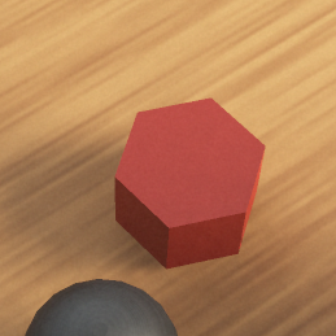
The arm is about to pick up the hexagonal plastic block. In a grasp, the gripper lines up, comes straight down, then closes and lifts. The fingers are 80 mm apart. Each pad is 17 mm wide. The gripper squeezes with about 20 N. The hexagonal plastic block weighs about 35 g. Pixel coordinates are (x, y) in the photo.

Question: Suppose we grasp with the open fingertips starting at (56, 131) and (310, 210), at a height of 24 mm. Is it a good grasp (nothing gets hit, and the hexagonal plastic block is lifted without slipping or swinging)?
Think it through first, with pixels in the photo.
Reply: Way in: clear.
The fingers overlap it by 5 mm from their tips.
Width at the pads: 39 mm
Once gripped, the pads press on it head-on.
Weight: about 35 g
Center of mass: (188, 184), 1 mm horizontally from the middle of where it's gripped
The pads can hold that.
Answer: Yes
